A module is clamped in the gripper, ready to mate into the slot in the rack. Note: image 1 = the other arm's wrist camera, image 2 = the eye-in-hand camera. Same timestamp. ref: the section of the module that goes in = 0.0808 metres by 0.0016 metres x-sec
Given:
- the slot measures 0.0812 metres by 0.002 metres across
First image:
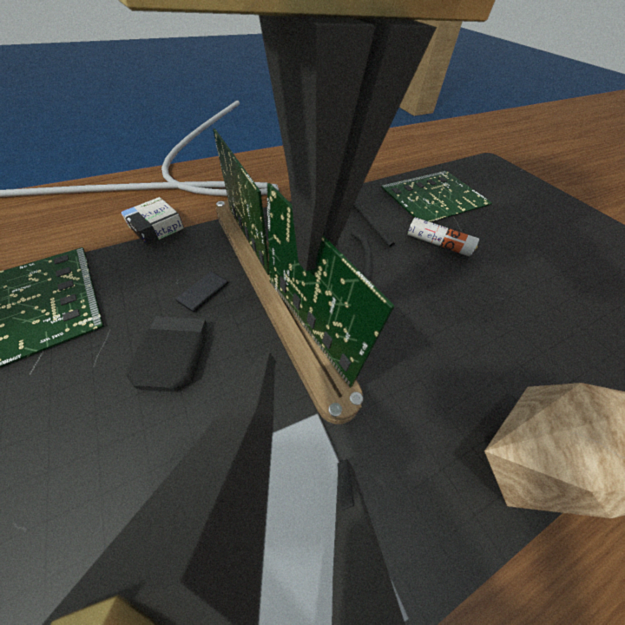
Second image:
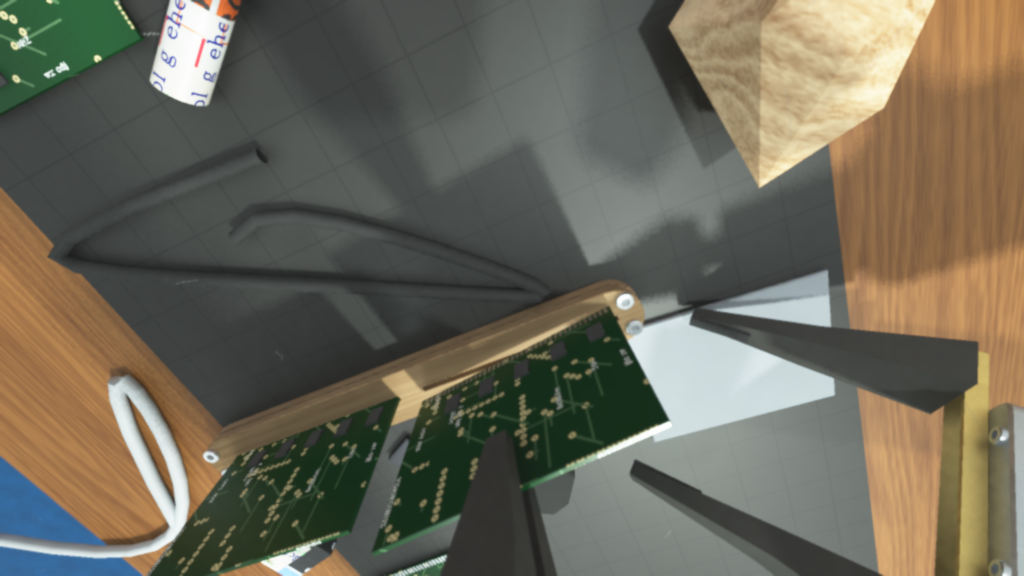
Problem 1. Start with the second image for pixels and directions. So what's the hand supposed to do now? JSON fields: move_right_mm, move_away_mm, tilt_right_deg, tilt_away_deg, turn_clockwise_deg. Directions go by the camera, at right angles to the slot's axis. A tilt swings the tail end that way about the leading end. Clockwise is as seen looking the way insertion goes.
{"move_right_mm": 1.5, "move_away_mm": 1.3, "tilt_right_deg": 0, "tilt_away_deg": 4, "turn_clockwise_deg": 7}
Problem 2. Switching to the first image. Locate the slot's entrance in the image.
(304, 334)
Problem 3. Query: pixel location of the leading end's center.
(306, 328)
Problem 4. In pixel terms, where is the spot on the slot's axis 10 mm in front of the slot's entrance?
(304, 323)
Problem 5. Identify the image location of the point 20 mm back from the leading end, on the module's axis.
(309, 306)
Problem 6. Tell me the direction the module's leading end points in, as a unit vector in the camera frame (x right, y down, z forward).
[-0.10, 0.61, 0.79]
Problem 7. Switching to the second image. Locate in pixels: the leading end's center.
(512, 356)
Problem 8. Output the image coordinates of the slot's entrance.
(516, 355)
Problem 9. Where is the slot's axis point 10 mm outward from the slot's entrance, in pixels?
(516, 370)
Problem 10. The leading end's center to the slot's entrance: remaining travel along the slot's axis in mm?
3.1 mm
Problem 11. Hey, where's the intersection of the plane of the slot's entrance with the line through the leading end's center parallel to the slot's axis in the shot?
(512, 352)
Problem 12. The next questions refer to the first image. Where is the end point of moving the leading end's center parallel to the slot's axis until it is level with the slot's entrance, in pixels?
(306, 331)
